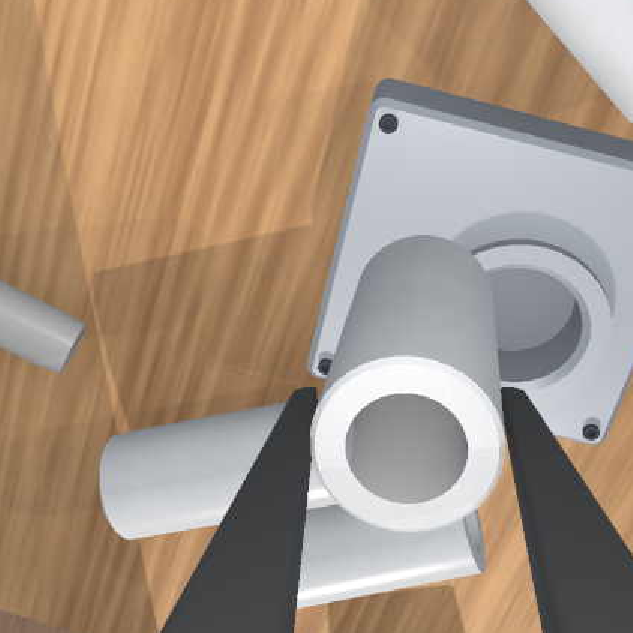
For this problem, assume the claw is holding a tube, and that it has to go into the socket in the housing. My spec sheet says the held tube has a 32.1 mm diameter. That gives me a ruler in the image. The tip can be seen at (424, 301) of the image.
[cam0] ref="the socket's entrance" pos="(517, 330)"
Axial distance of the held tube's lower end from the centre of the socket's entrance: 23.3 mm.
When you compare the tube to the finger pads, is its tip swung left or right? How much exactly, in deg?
Right, 5 deg

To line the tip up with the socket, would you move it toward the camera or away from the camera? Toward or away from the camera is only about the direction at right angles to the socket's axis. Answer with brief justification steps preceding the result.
Tip at (424, 301), socket at (517, 330)
Gap along the axis ≈ 23.3 mm
Pushed straight in, it lands at (427, 260)
Its miss has a component of 72.1 px toward the camera
Scale that way ≈ 3.46 px/mm
Offset = 72.1 / 3.46 = 20.8 mm
So: Away

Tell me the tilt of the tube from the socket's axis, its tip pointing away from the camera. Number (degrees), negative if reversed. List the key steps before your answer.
Tip at (424, 301)
50 mm back along its center line: (413, 390)
If it were straight, that would be at (415, 420)
The difference has a component of 29.0 px toward the camera
At about 4.56 px/mm, that's 29.0 / 4.56 = 6.4 mm
Its rear end leans asin(6.4 / 50) = 7° that way, so its tip points away from the camera
So: +7
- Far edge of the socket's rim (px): (518, 386)
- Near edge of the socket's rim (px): (517, 271)
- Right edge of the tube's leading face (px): (493, 299)
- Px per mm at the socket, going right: 3.8
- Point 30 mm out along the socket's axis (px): (524, 390)
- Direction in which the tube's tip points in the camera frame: [0.08, -0.31, 0.95]
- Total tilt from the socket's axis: 7 deg
